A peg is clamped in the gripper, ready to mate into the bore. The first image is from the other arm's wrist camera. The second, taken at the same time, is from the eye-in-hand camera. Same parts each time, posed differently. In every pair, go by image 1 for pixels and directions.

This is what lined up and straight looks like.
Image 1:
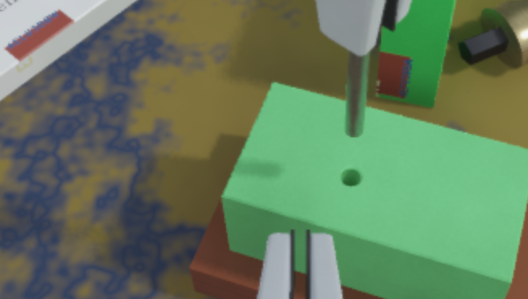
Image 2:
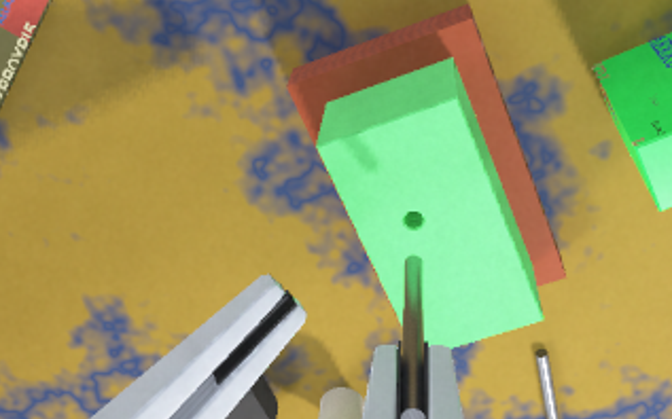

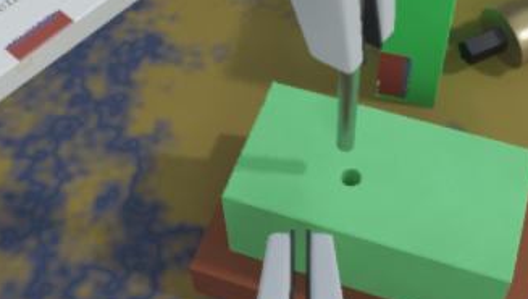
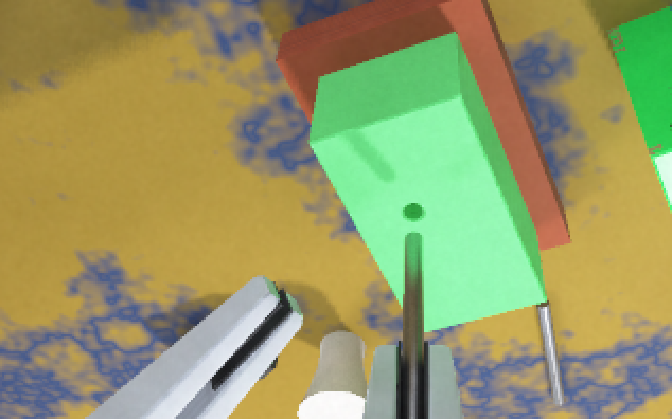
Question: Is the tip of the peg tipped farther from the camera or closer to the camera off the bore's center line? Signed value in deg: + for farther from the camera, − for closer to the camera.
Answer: 0.0

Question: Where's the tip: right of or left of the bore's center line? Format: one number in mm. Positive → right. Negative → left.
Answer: -1.8

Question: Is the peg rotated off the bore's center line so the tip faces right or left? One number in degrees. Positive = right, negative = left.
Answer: 0.0
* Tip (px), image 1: (345, 144)
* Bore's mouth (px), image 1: (350, 176)

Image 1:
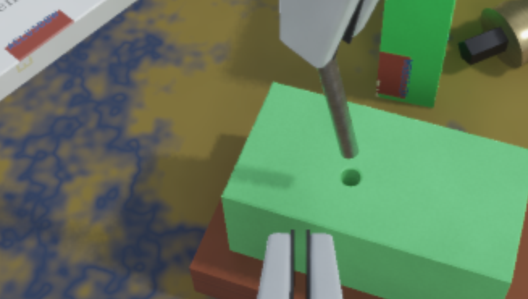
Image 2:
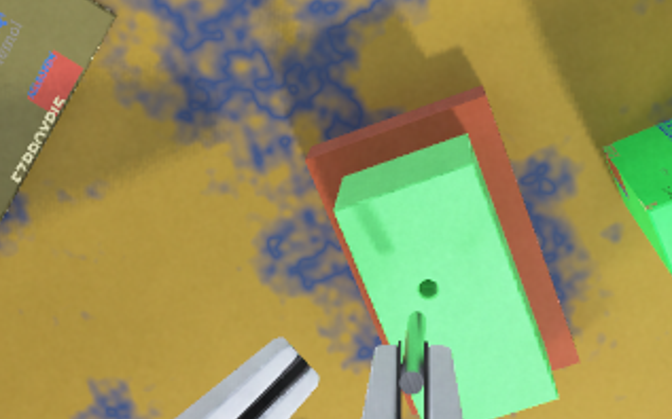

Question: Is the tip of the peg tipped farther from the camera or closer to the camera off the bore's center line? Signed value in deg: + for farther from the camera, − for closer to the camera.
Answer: -7.5

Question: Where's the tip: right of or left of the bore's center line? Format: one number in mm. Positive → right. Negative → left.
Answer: -0.7

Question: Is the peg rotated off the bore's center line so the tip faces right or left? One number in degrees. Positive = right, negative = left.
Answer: 12.2
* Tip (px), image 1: (349, 151)
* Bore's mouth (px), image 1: (350, 176)

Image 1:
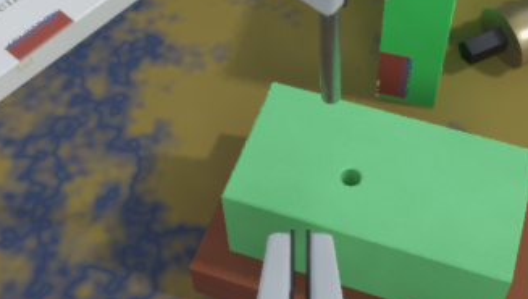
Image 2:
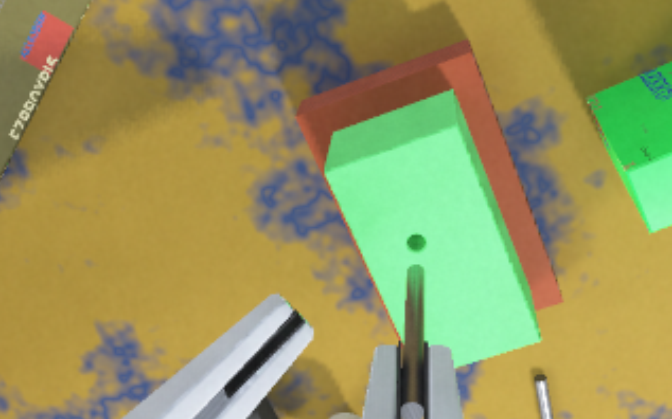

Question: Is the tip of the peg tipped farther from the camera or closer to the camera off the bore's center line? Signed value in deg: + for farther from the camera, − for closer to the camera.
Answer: -0.2

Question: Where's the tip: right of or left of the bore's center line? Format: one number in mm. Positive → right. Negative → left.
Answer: -5.7

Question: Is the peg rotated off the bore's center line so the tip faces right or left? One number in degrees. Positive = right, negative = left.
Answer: 1.5
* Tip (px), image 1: (330, 96)
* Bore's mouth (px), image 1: (350, 176)
